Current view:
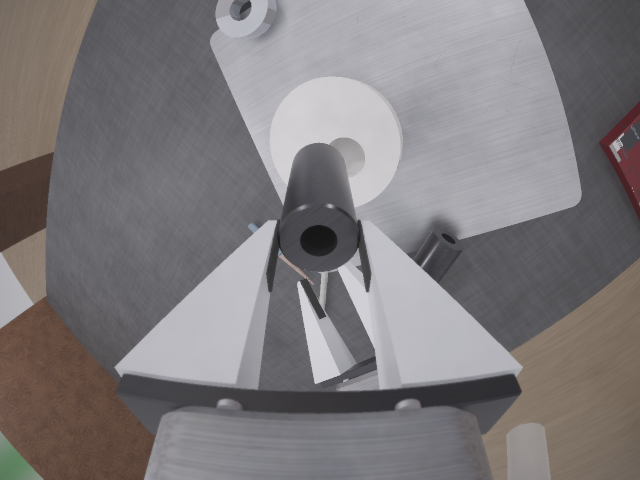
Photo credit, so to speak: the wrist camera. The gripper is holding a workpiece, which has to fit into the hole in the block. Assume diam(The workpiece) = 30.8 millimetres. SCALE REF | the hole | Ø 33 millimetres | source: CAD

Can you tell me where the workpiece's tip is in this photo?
x=318, y=168

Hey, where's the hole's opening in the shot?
x=344, y=157

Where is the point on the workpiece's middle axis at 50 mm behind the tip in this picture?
x=318, y=209

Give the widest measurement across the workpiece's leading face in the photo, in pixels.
54 px

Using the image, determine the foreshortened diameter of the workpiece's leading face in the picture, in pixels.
50 px

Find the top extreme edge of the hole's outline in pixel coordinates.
x=345, y=137

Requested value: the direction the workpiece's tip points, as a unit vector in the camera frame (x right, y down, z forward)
[0.00, -0.53, 0.85]

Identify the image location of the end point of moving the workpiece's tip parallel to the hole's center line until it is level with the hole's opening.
x=349, y=147

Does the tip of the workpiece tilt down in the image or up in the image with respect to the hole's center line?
Up

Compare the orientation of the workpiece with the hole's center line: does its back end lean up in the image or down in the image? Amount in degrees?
Down, 7°

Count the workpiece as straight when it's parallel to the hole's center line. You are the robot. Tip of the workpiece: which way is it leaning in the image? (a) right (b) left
b

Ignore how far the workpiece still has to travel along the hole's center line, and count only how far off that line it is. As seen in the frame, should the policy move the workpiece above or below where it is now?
Below

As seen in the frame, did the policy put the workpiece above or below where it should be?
Above

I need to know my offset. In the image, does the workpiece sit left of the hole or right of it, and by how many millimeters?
Right of it, 4 mm

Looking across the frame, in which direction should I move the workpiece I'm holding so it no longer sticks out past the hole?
To the left.

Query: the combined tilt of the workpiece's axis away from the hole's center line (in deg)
20°
